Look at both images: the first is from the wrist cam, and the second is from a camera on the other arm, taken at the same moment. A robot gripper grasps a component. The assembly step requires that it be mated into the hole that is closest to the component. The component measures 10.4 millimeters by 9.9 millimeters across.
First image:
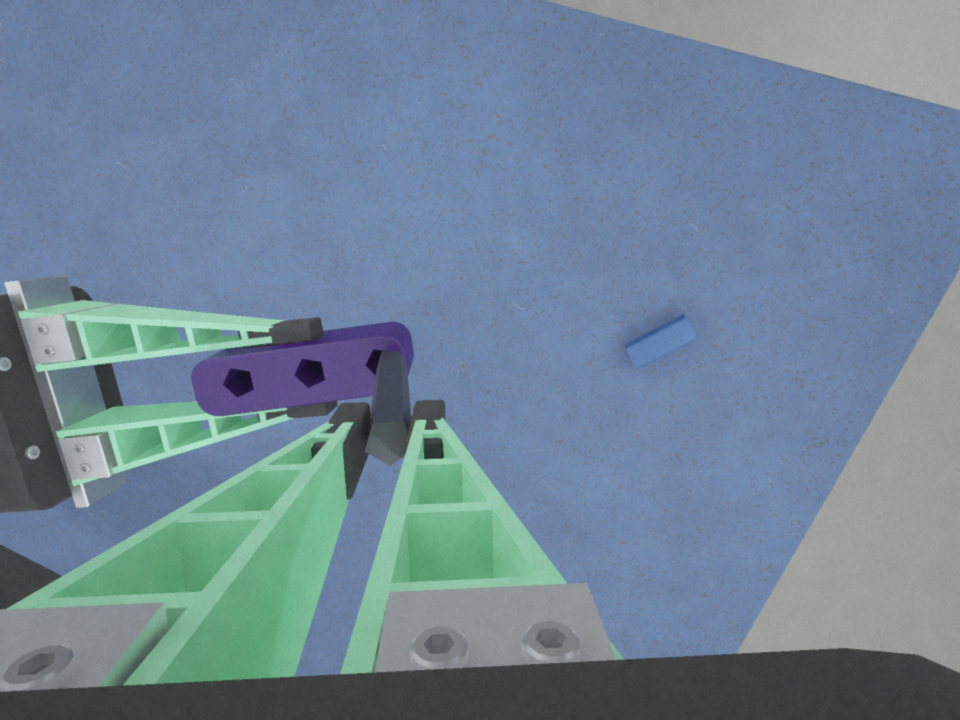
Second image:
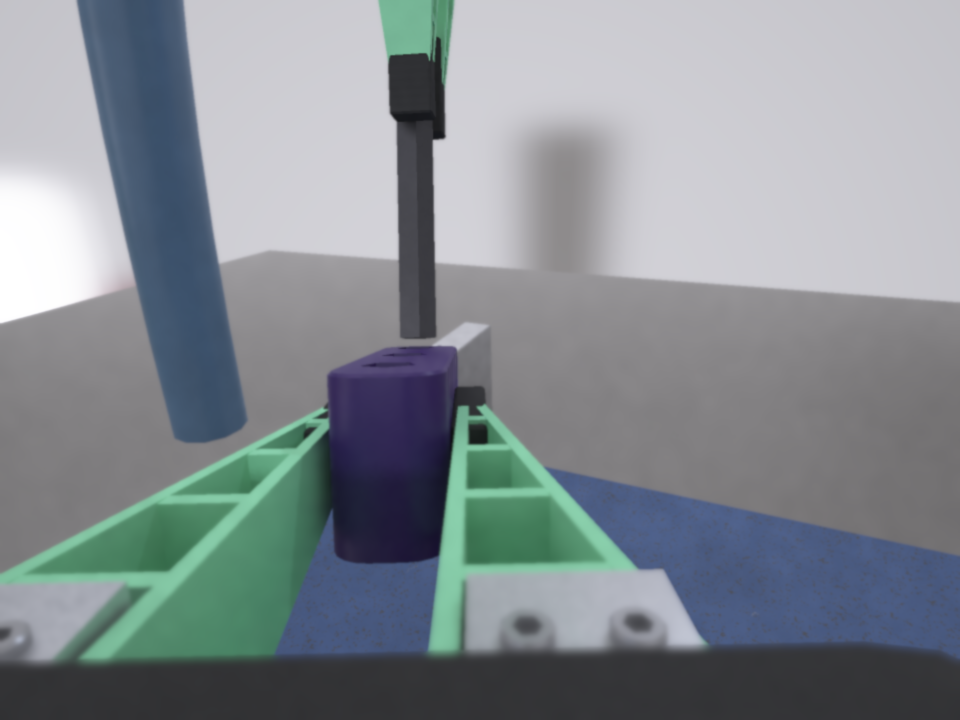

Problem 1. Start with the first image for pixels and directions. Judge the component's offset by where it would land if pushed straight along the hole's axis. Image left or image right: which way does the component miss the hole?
Image right
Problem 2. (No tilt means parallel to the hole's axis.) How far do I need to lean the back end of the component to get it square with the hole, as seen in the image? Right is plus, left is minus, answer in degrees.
-6°
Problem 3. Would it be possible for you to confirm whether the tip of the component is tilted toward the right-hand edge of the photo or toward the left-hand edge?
It is tilted toward the left-hand edge.
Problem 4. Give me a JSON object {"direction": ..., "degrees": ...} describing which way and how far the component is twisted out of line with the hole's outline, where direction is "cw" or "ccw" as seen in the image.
{"direction": "ccw", "degrees": 11}
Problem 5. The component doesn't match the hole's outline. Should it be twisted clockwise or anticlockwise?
clockwise
